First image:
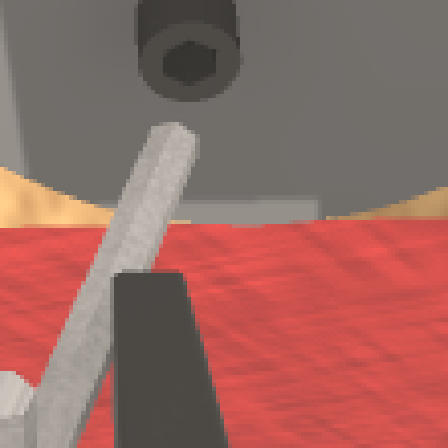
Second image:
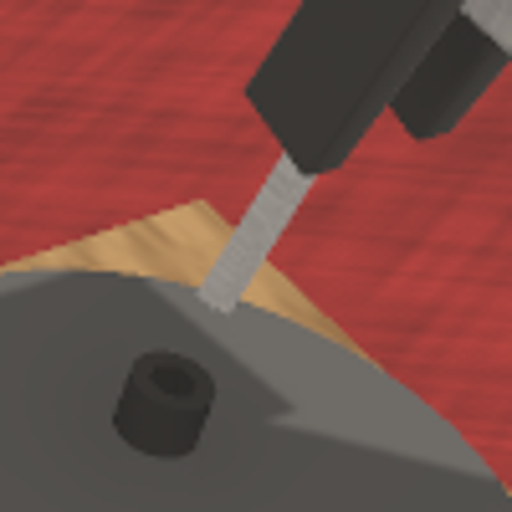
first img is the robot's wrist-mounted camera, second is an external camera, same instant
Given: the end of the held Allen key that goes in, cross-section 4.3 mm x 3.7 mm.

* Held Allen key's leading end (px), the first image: (175, 139)
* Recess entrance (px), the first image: (190, 62)
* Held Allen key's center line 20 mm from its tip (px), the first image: (98, 319)
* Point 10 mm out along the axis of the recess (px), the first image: (196, 145)
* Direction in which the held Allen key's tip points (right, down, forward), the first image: [0.30, -0.69, 0.66]
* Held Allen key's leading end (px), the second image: (213, 302)
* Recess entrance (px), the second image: (173, 380)
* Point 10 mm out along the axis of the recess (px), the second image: (203, 301)
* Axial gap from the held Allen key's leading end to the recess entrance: 9 mm
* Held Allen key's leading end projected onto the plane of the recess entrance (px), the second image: (185, 376)
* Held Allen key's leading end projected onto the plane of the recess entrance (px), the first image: (170, 63)
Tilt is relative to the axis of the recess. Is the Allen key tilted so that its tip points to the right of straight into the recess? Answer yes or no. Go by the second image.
no
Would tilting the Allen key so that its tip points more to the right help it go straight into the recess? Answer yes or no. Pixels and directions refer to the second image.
yes
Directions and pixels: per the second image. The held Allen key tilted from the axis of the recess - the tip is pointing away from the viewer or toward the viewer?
Toward
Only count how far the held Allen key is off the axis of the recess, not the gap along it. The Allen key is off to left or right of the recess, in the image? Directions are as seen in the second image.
Right
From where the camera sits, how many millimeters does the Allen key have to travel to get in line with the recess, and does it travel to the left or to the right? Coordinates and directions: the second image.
1 mm, to the left
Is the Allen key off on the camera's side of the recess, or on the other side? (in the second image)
the other side
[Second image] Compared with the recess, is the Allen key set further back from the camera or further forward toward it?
Further back
